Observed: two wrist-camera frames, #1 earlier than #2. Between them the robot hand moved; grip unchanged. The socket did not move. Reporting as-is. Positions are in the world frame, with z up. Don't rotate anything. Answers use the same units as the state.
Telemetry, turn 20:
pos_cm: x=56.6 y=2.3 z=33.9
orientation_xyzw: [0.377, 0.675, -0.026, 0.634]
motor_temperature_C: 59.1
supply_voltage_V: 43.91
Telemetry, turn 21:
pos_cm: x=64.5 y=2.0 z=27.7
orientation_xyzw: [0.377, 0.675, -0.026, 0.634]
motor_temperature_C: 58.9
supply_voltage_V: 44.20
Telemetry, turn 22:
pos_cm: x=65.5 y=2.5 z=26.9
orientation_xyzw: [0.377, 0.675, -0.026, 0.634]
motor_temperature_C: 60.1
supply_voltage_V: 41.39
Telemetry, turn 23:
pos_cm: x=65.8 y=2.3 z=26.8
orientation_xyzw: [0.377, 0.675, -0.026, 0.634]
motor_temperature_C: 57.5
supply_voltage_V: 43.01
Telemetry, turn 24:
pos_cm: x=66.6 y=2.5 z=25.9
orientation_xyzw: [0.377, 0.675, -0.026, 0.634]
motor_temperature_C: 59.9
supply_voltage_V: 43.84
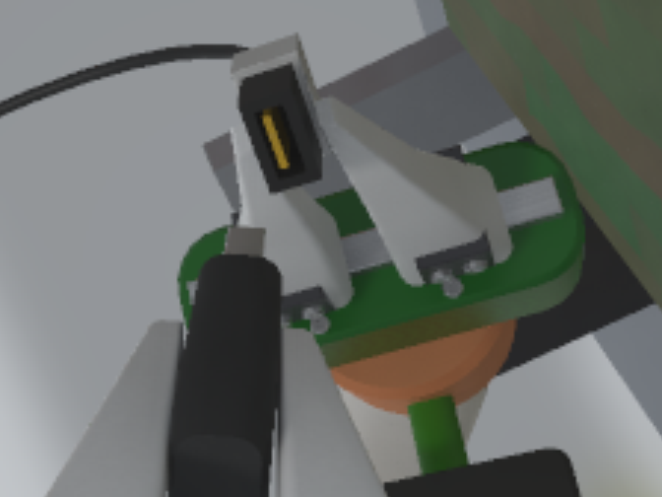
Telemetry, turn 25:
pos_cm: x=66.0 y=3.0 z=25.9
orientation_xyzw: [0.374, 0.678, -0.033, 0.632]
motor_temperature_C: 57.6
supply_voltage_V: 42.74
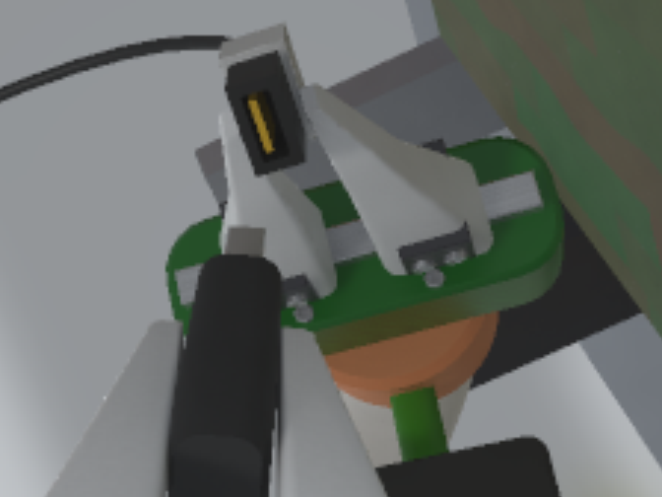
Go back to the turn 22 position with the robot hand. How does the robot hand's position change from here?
x=-0.5 y=-0.5 z=1.0
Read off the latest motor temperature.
57.6 C
